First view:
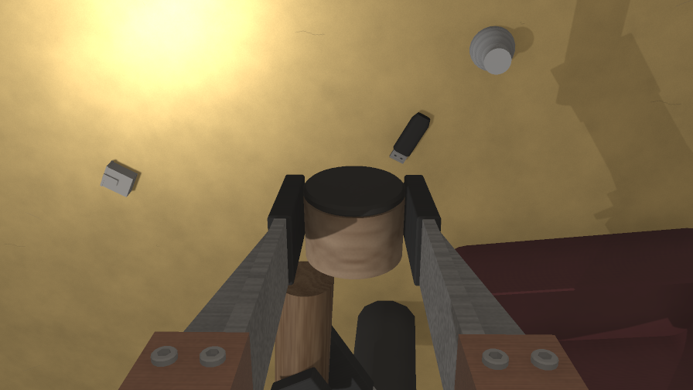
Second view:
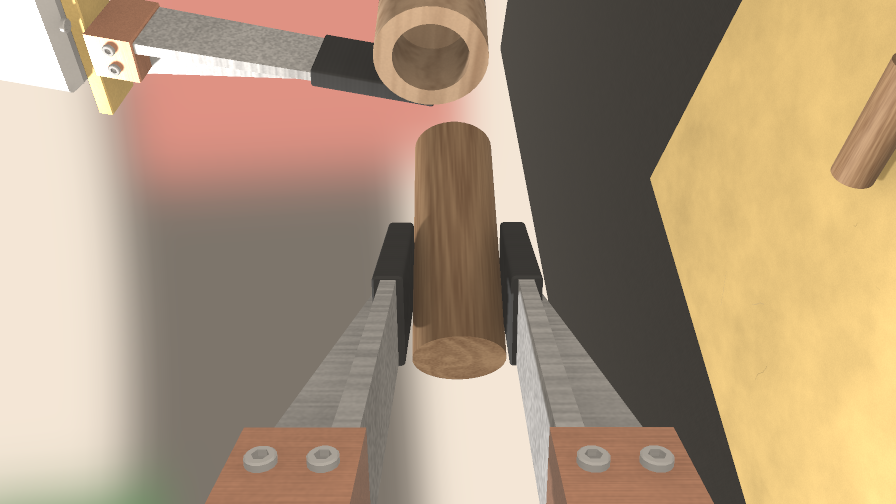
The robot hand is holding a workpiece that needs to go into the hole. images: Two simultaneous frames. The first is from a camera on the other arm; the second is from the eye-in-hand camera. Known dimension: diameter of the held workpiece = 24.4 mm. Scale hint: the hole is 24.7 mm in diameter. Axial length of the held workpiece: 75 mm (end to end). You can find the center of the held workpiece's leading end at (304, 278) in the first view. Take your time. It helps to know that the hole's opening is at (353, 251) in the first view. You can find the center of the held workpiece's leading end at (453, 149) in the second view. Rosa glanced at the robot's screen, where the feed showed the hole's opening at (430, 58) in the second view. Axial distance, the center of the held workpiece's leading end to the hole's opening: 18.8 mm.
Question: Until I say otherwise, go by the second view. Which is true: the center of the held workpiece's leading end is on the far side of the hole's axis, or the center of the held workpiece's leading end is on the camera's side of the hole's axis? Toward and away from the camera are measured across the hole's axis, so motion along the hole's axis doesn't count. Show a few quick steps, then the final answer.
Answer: The second view: tip at (453, 149), hole at (430, 58)
The first view: tip at (304, 278), hole at (353, 251)
Let g be the gap along the axis, d the offset away from the second view's camera, and s the offset to the right in the second view
s ≈ 7.3 mm
In the second view it looks 27.9 mm out along the axis: 0.58 g + 0.82 d - 0.02 s = 27.9
In the first view it looks 11.0 mm out along the axis: 0.85 g - 0.05 d - 0.53 s = 11.0
Solving: g = 18.7 mm, d = 21.0 mm
Final answer: far side
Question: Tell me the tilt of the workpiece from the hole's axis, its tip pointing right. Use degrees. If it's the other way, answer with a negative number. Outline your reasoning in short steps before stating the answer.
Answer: Tip at (453, 149)
50 mm back along its center line: (457, 279)
If it were straight, that would be at (453, 273)
The difference has a component of 3.3 px right
At about 3.6 px/mm, that's 3.3 / 3.6 = 0.9 mm
Its rear end leans asin(0.9 / 50) = 1° that way, so its tip points left
Final answer: -1
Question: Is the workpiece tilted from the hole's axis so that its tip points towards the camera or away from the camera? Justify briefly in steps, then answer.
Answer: If it were straight, the workpiece would be seen about 42° from end-on
It's seen about 46° from end-on
Its rear end leans 46 - 42 = 4° away from the camera, so its tip points towards the camera
Final answer: towards
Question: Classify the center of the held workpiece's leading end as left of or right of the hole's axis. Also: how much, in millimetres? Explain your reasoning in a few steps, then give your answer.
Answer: Tip at (453, 149), hole at (430, 58)
Gap along the axis ≈ 18.8 mm
Pushed straight in, it lands at (452, 111)
Its miss has a component of 22.3 px right
Scale that way ≈ 3.06 px/mm
Offset = 22.3 / 3.06 = 7.3 mm
Final answer: right, 7.3 mm
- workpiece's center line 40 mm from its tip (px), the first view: (302, 351)
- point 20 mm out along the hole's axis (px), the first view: (353, 294)
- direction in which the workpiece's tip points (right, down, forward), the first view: [0.06, -0.89, -0.46]
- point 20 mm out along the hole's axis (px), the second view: (429, 99)
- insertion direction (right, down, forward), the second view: [0.00, -0.78, 0.63]
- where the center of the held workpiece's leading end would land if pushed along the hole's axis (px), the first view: (302, 238)
